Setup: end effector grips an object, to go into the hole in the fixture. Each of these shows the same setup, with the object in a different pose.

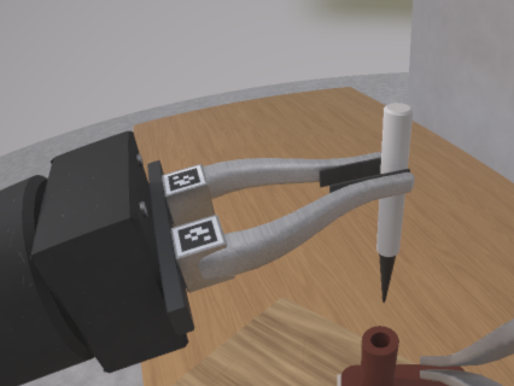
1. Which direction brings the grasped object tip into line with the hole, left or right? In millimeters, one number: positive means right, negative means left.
-0.2

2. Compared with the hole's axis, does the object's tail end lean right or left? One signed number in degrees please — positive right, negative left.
0.0

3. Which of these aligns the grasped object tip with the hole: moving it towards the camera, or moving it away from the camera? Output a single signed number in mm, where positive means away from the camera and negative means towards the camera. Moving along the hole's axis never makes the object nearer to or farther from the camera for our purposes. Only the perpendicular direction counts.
-3.8

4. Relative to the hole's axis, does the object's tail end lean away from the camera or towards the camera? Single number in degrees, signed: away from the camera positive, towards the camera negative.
0.0
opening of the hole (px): (380, 340)
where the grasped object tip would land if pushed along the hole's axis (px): (381, 334)

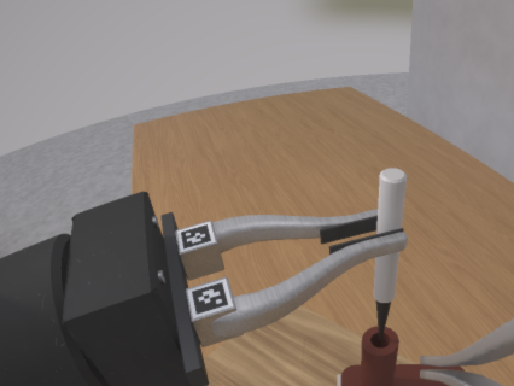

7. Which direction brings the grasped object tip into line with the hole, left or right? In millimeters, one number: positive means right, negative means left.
0.0

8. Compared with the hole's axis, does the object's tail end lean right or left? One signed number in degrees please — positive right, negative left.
0.0

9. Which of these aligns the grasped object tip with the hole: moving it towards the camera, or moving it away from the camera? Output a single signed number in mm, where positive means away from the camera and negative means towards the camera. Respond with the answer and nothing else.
0.0

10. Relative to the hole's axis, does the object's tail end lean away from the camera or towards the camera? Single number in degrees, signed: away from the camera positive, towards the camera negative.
0.0
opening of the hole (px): (380, 340)
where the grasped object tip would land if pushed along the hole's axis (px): (380, 340)

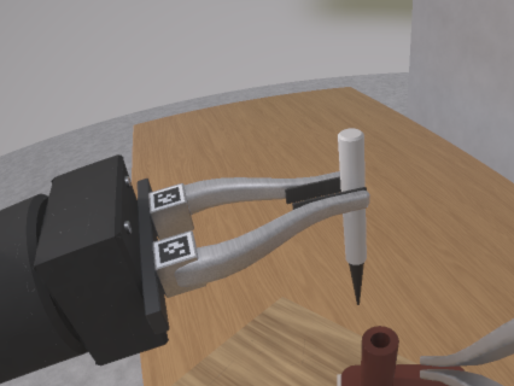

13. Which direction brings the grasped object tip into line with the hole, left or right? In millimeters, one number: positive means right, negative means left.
13.6

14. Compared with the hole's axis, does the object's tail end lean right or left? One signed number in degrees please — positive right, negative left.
-2.3

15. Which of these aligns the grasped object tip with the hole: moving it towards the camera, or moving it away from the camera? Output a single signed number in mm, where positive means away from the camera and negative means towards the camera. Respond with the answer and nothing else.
-16.7

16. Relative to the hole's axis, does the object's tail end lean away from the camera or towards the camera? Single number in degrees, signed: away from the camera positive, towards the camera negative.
-0.9
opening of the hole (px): (380, 340)
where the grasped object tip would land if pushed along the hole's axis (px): (358, 316)

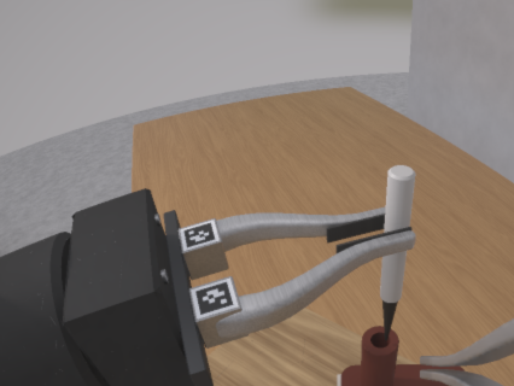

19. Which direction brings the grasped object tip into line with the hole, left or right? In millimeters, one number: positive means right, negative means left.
-3.2

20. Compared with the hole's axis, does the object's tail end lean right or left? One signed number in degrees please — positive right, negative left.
0.0

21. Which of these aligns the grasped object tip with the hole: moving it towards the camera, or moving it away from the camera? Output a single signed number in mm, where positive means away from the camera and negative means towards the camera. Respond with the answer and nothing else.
2.3

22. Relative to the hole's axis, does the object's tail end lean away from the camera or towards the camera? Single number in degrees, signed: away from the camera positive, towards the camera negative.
0.0
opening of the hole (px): (380, 340)
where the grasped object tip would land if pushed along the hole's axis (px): (385, 343)

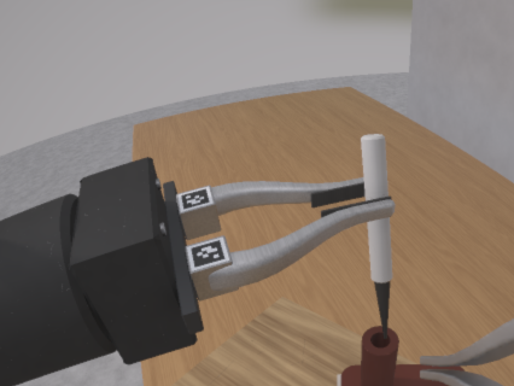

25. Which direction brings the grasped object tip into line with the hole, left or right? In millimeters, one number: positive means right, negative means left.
-2.7

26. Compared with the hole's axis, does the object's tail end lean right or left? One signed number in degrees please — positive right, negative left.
-7.1

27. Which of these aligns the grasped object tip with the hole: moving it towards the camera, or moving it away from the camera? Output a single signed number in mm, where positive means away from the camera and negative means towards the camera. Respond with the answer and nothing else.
4.9

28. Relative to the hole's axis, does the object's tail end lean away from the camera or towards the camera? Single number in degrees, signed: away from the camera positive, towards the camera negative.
18.7
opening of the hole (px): (380, 340)
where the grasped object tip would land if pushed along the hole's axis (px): (384, 347)

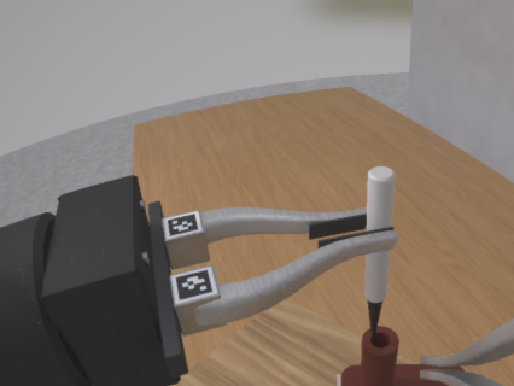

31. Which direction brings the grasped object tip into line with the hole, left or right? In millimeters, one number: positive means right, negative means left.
4.2

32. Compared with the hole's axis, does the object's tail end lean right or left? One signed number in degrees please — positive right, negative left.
-0.2

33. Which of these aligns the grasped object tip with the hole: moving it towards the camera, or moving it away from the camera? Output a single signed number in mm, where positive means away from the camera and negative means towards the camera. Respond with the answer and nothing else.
1.4

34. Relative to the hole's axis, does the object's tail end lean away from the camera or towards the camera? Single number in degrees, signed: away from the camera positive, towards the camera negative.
-0.1
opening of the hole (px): (380, 340)
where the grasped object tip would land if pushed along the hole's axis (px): (372, 341)

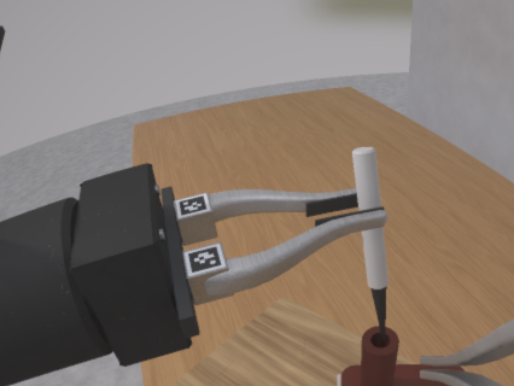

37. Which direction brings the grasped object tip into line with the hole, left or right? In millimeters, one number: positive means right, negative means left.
-1.9

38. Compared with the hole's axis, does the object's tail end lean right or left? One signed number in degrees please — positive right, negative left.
-8.7

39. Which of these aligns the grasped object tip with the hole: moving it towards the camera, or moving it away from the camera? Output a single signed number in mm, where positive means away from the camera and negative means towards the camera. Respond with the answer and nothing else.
-0.3

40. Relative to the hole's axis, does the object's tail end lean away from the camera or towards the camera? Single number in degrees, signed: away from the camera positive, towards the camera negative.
15.5
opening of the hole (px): (380, 340)
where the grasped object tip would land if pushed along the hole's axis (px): (383, 340)

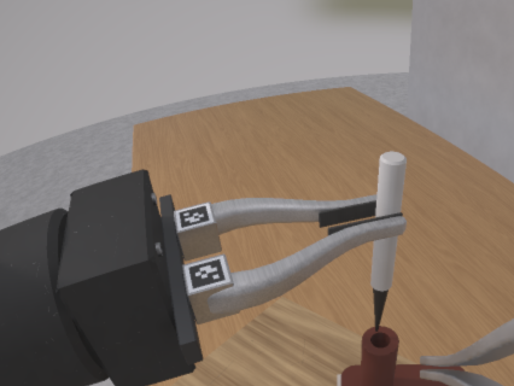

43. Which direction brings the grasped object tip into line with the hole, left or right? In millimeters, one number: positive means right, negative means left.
2.5

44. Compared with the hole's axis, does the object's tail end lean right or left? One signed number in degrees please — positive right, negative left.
1.1

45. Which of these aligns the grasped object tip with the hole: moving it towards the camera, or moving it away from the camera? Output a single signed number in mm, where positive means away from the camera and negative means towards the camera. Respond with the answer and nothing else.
-2.0

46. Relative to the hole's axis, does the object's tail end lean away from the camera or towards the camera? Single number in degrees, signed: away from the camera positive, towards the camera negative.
1.8
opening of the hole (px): (380, 340)
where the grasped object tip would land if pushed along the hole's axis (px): (376, 336)
